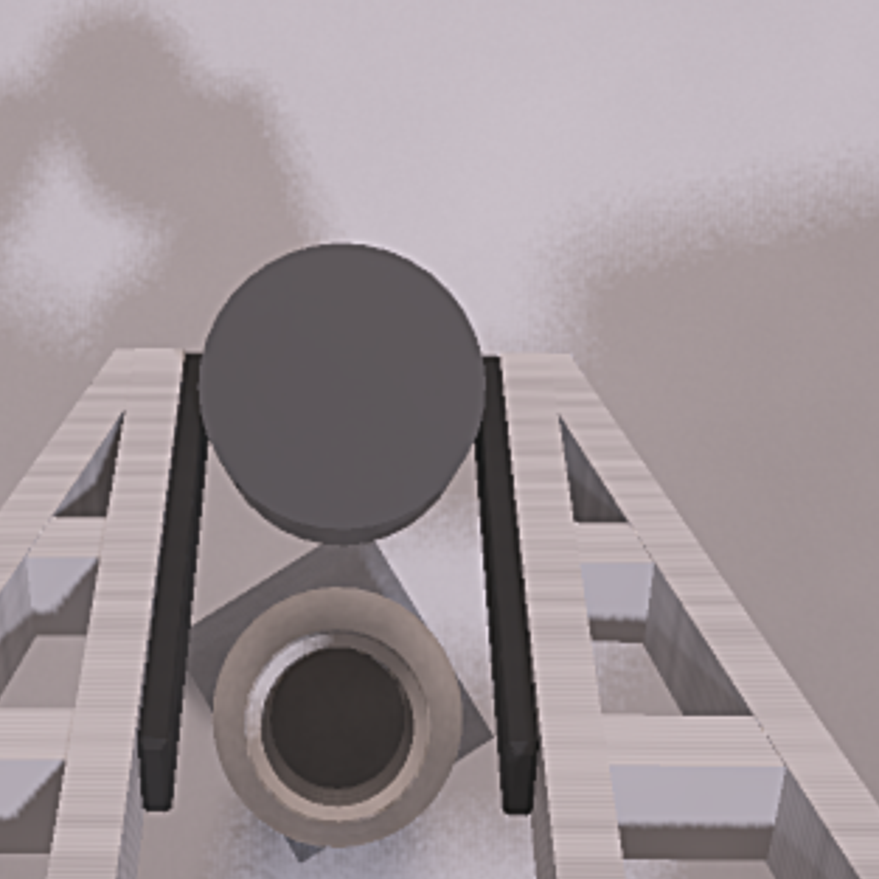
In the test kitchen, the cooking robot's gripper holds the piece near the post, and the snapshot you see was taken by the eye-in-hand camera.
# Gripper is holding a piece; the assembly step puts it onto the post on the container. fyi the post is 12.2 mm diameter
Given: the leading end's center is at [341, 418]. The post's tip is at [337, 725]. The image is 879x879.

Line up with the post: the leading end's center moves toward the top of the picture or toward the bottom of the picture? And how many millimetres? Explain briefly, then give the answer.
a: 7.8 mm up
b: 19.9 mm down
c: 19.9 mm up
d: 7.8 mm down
Leading end at [341, 418], post at [337, 725]
Gap along the axis ≈ 0.2 mm
Pushed straight on, it lands at [341, 418]
Its miss has a component of 307.1 px toward the top of the picture
Scale that way ≈ 15.43 px/mm
Offset = 307.1 / 15.43 = 19.9 mm
Answer: b
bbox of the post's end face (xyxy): [244, 630, 430, 824]
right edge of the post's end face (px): [430, 725]
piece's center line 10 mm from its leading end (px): [341, 398]
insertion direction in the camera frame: [0.00, 0.25, 0.97]
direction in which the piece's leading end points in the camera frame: [0.00, 0.25, 0.97]
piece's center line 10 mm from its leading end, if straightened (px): [341, 398]
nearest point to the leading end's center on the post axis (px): [337, 726]
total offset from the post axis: 19.9 mm
